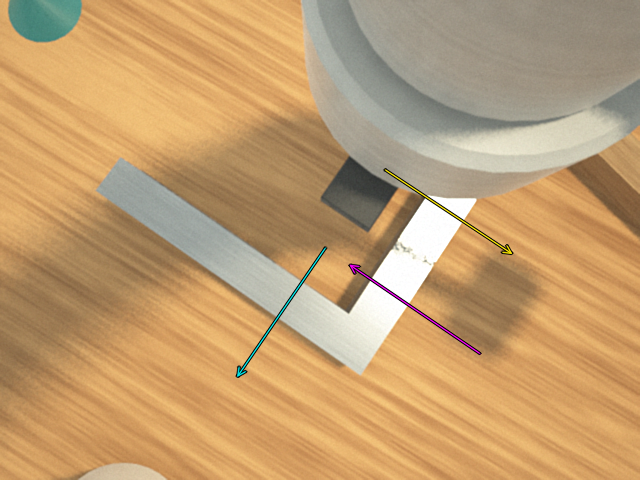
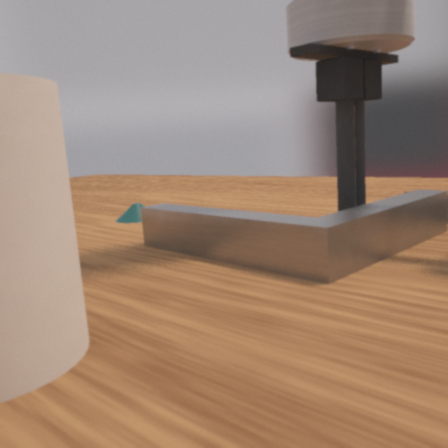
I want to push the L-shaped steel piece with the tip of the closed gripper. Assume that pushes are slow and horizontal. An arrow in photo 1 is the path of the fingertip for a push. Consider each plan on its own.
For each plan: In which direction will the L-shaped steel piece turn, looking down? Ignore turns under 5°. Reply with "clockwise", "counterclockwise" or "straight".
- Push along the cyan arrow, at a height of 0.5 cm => straight
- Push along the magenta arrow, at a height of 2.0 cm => straight
